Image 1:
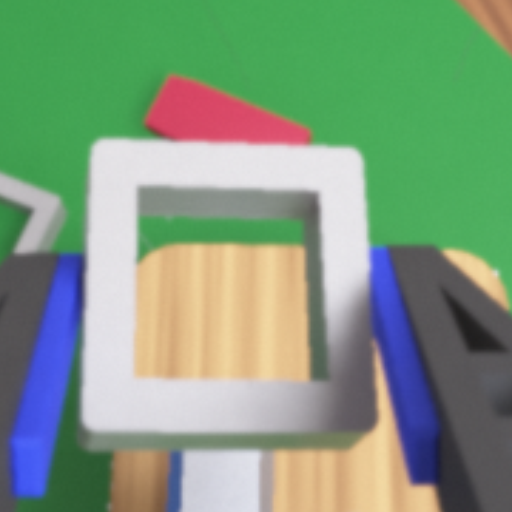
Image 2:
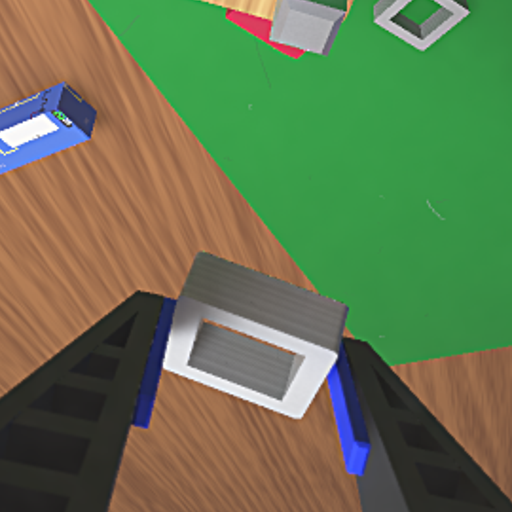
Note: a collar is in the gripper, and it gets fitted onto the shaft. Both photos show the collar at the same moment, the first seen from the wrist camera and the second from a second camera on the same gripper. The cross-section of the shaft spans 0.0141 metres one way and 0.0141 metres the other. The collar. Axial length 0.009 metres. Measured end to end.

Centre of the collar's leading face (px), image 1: (217, 306)
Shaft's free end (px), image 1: (220, 489)
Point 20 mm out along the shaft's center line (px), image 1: (219, 461)
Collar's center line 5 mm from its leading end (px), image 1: (224, 291)
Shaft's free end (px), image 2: (305, 32)
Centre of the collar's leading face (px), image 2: (258, 315)
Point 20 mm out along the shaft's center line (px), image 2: (296, 94)
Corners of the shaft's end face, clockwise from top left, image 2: (290, 9), (334, 21), (320, 53), (278, 42)
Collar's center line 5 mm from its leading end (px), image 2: (249, 340)
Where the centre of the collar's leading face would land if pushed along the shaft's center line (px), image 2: (299, 49)
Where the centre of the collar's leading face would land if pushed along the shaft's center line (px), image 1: (221, 443)
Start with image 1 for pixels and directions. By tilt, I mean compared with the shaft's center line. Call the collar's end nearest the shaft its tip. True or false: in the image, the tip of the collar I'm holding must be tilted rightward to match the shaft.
True
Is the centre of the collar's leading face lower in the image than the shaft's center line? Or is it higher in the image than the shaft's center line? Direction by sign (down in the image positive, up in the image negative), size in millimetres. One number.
-5.7
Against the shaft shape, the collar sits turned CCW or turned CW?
CCW
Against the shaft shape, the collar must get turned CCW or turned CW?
CW
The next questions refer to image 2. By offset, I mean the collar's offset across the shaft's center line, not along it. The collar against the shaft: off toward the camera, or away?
away
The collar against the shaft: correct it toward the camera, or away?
toward the camera
